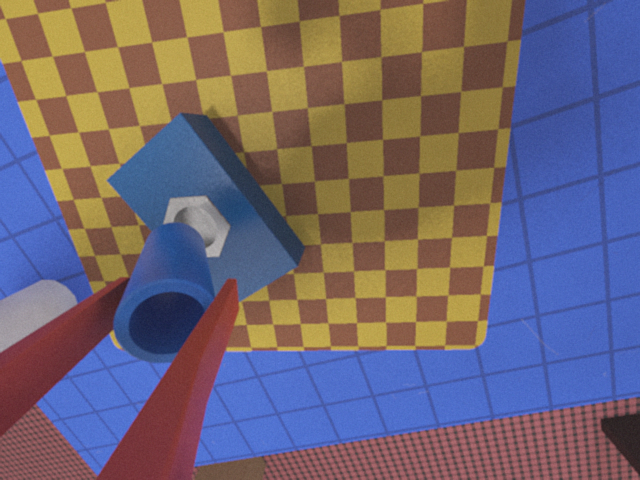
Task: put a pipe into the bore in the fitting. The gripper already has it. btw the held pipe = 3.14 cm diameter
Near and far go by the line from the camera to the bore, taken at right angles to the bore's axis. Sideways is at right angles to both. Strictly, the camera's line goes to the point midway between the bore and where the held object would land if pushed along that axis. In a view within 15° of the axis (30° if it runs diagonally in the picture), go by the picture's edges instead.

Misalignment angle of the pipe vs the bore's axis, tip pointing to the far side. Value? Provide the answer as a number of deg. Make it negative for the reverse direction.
27
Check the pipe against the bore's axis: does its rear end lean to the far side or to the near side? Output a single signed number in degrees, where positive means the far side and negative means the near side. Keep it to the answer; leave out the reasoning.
-27
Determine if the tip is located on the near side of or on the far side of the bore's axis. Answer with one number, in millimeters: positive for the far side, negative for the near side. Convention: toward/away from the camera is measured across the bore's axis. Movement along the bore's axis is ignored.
-6.0
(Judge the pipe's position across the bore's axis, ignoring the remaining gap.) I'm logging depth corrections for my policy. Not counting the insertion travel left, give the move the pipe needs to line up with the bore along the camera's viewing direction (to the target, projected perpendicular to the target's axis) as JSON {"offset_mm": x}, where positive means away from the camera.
{"offset_mm": 6.0}
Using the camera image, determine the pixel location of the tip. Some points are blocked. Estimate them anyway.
(176, 248)
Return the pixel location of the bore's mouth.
(195, 228)
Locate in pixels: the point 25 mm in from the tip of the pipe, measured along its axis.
(174, 262)
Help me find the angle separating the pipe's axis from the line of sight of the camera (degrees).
17
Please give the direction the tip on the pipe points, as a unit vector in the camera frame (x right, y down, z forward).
[-0.40, -0.27, 0.88]
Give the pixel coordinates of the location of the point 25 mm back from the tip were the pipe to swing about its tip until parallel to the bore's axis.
(149, 267)
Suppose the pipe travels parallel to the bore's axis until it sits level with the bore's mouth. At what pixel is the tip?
(204, 228)
